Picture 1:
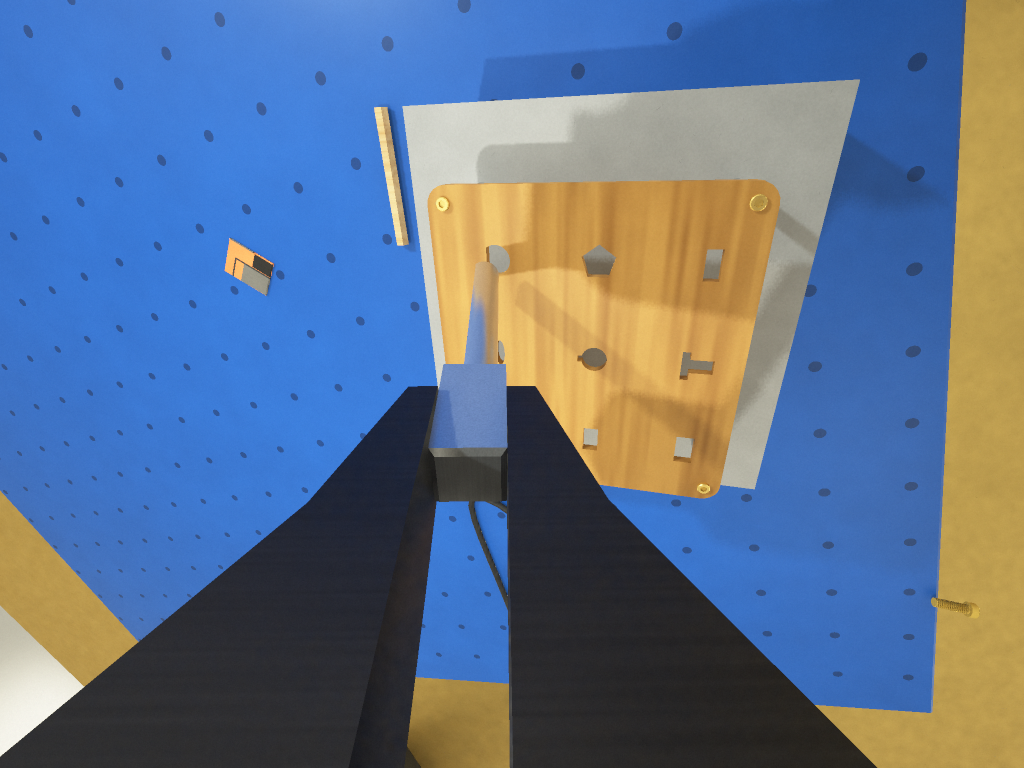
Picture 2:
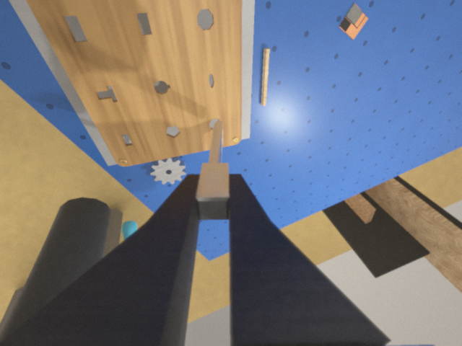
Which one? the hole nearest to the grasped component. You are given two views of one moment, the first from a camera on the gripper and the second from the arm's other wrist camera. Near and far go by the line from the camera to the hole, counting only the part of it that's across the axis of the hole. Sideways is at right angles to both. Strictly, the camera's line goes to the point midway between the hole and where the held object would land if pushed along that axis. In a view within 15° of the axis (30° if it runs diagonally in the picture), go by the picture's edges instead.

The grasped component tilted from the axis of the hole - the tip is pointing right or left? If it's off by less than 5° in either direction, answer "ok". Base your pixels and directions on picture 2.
right
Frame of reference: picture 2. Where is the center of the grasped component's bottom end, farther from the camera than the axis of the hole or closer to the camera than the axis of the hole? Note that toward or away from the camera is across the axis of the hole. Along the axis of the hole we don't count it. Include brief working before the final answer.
Picture 2: tip at [219, 126], hole at [215, 124]
Picture 1: tip at [484, 275], hole at [495, 260]
Let g be the gap along the axis, d the offset away from picture 2's camera, and s the offset to the right in picture 2
s ≈ 2.0 mm
In picture 2 it looks 2.6 mm out along the axis: 0.51 g + 0.86 d - 0.01 s = 2.6
In picture 1 it looks 1.3 mm across the axis (down is positive): -0.94 d - 0.33 s = 1.3
Solving: g = 8.7 mm, d = -2.1 mm
Answer: closer
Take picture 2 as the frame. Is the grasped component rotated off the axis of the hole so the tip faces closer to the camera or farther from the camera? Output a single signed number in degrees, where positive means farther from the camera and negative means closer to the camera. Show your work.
Tip at [219, 126]
50 mm back along its center line: [216, 162]
If it were straight, that would be at [241, 168]
The difference has a component of 13.9 px closer to the camera
At about 1.33 px/mm, that's 13.9 / 1.33 = 10.5 mm
Its back end leans asin(10.5 / 50) = 12° that way, so its tip points farther from the camera
Answer: 12
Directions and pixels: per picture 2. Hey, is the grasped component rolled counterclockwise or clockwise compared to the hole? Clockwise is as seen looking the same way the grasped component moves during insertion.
clockwise
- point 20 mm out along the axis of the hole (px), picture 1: [475, 277]
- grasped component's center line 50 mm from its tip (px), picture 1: [477, 362]
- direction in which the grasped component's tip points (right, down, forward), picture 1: [-0.02, -0.58, 0.82]
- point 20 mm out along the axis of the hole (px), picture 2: [222, 137]
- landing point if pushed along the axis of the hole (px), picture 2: [216, 121]
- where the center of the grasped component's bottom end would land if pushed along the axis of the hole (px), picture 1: [492, 268]
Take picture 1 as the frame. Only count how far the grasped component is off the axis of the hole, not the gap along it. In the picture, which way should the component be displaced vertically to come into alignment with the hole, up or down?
Up
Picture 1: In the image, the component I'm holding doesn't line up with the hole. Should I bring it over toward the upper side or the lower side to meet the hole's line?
upper
